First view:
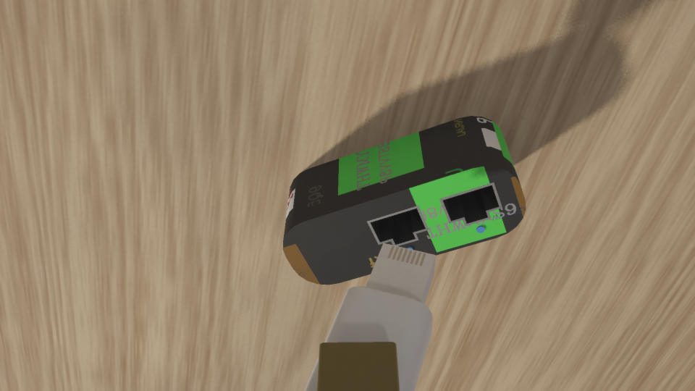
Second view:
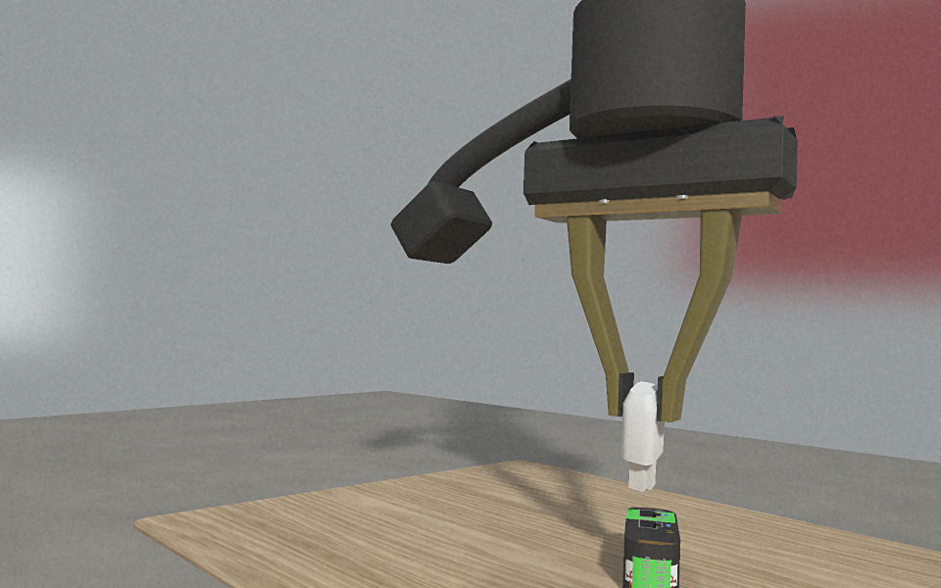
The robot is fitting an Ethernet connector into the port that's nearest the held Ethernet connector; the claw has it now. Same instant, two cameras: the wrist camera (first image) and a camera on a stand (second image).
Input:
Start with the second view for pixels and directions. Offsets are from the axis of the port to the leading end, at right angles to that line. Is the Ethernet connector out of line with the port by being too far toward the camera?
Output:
No

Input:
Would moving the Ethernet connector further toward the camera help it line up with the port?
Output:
Yes

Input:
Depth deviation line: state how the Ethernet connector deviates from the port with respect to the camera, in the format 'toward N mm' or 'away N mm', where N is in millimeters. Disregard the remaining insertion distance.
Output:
away 3 mm

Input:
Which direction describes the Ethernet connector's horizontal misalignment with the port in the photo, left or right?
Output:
Left

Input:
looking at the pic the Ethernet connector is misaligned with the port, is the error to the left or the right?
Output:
to the left

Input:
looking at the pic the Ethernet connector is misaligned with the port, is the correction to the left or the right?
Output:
to the right

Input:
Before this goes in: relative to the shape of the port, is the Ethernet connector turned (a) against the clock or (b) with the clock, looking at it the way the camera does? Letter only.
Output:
b

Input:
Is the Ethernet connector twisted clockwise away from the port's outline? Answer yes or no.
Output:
Yes

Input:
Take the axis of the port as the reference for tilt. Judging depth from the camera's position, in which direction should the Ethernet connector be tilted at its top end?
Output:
Away from the camera's position
